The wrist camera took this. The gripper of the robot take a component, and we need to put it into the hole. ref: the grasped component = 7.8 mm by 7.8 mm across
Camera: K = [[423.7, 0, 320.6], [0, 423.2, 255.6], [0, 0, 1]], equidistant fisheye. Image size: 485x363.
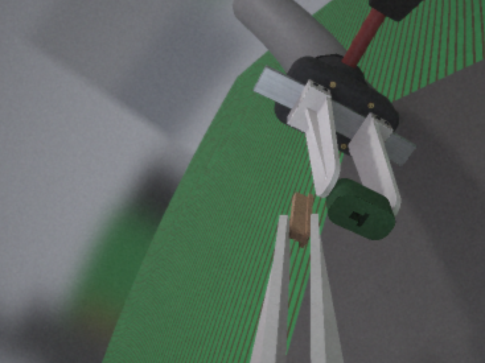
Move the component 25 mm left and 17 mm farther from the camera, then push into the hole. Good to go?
Not yet. That move goes the wrong way. Tilt the component's back end 2.5° right and 6.7° farther from the camera, pivoting on its leading end. Twist it 3.1° clockwise, as seen from its back end. Shift the component 25 mm right and 17 mm farther from the camera. Then slide it straight in.
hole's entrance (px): (358, 217)
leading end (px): (302, 197)
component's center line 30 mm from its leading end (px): (299, 229)
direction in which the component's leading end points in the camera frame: [0.00, -0.55, 0.83]
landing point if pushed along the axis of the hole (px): (302, 196)
